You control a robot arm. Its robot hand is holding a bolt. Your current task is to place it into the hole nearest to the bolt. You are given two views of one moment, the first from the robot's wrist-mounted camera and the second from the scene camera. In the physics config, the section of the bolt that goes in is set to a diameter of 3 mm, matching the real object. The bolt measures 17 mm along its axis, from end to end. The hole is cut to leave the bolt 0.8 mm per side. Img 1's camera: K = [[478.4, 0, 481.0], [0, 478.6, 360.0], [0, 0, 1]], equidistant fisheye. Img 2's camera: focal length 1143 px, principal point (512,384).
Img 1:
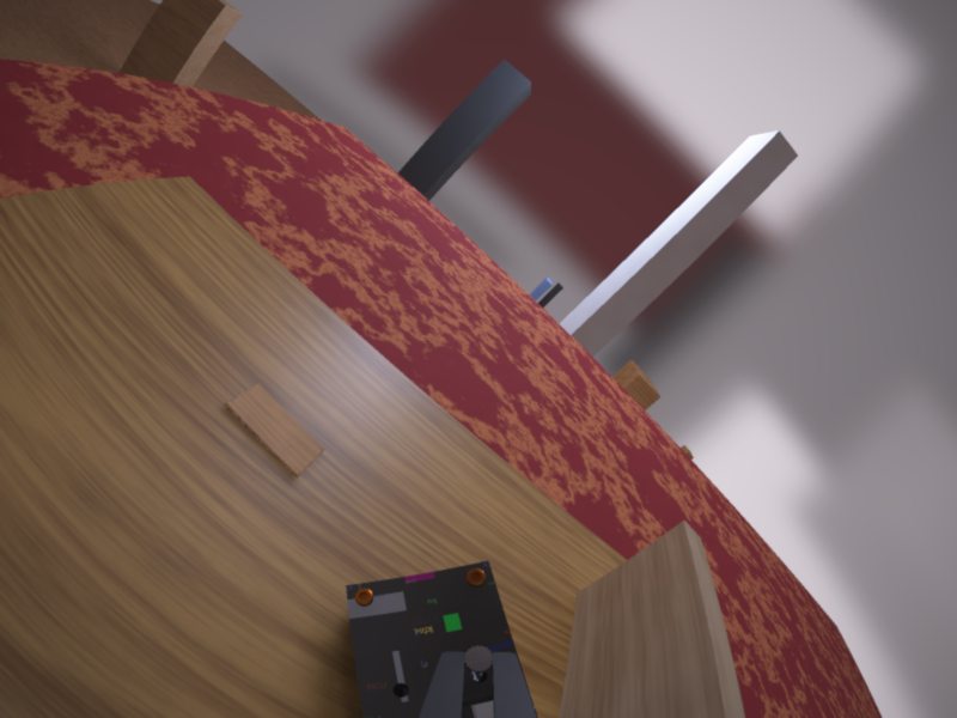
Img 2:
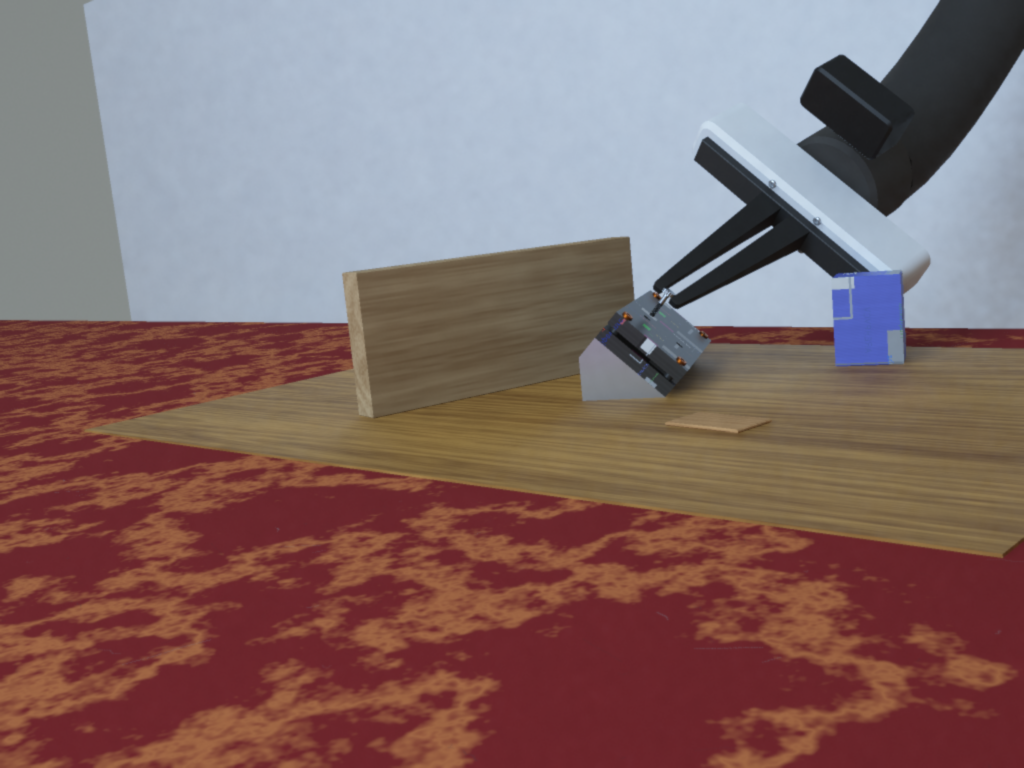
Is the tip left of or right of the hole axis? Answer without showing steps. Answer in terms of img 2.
right
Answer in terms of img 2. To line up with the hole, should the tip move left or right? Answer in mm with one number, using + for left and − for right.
+1.0
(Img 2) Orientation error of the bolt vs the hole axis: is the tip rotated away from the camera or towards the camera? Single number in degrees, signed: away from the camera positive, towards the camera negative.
+1.6
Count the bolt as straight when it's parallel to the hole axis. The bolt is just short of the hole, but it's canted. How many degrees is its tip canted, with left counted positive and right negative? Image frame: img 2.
-2.8°
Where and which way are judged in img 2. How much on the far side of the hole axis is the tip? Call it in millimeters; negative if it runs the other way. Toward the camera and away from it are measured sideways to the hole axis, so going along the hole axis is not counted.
+0.4
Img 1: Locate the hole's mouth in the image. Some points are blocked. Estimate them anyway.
(479,675)
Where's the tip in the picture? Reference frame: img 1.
(476,675)
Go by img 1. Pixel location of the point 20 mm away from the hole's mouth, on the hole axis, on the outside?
(479,657)
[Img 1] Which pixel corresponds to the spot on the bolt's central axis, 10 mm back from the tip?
(477,665)
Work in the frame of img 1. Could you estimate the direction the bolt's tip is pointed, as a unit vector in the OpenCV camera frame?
[-0.05, 0.81, 0.59]
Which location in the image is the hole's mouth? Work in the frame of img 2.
(647,317)
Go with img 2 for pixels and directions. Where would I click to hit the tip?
(651,315)
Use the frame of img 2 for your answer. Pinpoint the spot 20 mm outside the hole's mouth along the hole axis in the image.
(670,289)
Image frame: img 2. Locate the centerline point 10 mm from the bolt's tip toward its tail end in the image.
(662,300)
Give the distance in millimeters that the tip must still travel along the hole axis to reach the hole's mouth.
2.4 mm
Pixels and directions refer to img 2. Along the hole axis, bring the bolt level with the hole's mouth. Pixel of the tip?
(648,319)
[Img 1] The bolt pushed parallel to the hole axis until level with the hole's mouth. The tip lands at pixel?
(476,677)
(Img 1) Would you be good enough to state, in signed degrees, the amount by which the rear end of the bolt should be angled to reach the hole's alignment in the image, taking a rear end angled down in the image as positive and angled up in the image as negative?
+2.4°
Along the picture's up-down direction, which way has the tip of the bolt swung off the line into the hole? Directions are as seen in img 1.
Downward
